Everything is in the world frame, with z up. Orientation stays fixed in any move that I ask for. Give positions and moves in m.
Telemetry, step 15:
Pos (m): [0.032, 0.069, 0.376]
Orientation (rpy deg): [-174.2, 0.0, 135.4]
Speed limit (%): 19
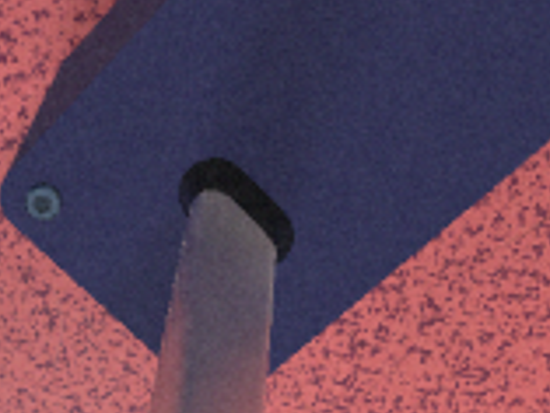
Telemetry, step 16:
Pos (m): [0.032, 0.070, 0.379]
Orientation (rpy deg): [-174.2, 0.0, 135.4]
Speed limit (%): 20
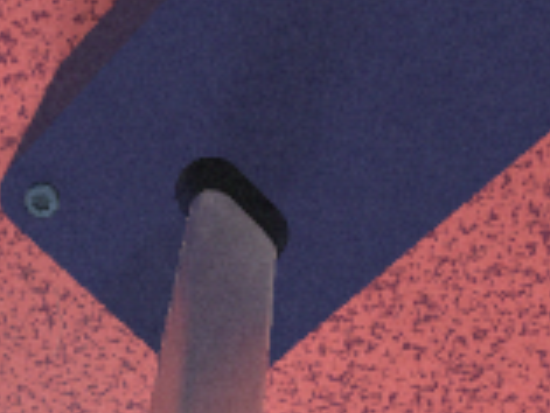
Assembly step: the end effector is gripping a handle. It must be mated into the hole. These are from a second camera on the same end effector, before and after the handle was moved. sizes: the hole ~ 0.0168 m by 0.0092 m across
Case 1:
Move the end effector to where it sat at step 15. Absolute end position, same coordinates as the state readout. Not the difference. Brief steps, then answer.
Now at [0.032, 0.070, 0.379]
Move by [0.000, -0.001, -0.003]
x: 0.032 + 0.000 = 0.032
y: 0.070 - 0.001 = 0.069
z: 0.379 - 0.003 = 0.376
Final answer: [0.032, 0.069, 0.376]
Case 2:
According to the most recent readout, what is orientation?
[-174.2, 0.0, 135.4]
